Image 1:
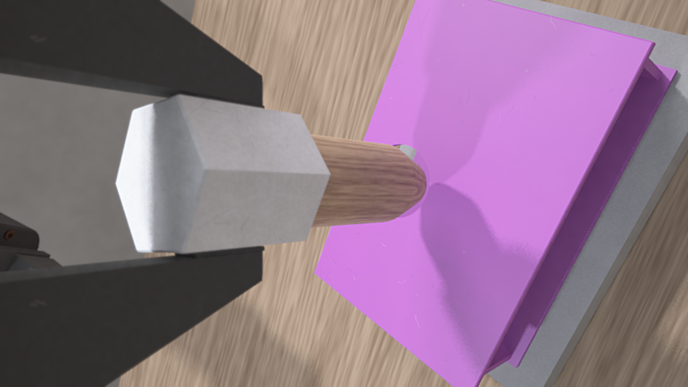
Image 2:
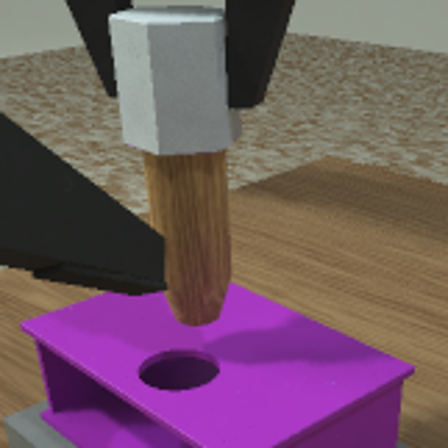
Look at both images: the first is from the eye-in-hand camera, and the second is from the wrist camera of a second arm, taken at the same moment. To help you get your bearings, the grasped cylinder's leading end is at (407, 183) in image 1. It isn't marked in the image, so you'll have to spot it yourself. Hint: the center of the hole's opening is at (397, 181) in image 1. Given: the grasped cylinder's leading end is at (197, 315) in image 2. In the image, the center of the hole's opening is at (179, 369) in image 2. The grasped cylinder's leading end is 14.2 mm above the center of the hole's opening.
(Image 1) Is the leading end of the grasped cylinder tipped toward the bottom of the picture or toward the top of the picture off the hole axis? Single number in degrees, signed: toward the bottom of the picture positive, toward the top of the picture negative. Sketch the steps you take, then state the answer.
Leading end at (407, 183)
50 mm back along its center line: (303, 181)
If it were straight, that would be at (303, 181)
The difference has a component of 0.0 px toward the bottom of the picture
At about 3.74 px/mm, that's 0.0 / 3.74 = 0.0 mm
Its rear end leans asin(0.0 / 50) = 0° that way
Final answer: 0
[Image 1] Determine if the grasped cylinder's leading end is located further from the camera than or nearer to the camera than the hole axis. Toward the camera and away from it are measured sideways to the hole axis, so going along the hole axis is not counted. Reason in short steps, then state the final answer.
Image 1: leading end at (407, 183), hole at (397, 181)
Image 2: leading end at (197, 315), hole at (179, 369)
Let g be the gap along the axis, d the offset away from image 1's camera, and s the offset downward in image 1
s ≈ 0.9 mm
In image 1 it looks -3.3 mm out along the axis: 0.57 g + 0.82 d = -3.3
In image 2 it looks 17.9 mm out along the axis: 0.86 g - 0.43 d - 0.26 s = 17.9
Solving: g = 14.2 mm, d = -13.9 mm
Final answer: Nearer
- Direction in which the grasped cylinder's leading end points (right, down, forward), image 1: [0.65, 0.00, 0.76]
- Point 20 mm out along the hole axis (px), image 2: (174, 316)
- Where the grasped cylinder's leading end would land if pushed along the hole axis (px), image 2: (200, 351)
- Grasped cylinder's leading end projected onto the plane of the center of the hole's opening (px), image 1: (428, 184)
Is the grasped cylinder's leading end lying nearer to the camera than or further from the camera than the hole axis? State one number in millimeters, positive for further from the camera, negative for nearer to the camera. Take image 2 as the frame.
11.4
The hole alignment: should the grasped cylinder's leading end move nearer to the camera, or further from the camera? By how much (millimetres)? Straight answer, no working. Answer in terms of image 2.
Nearer, 11.4 mm
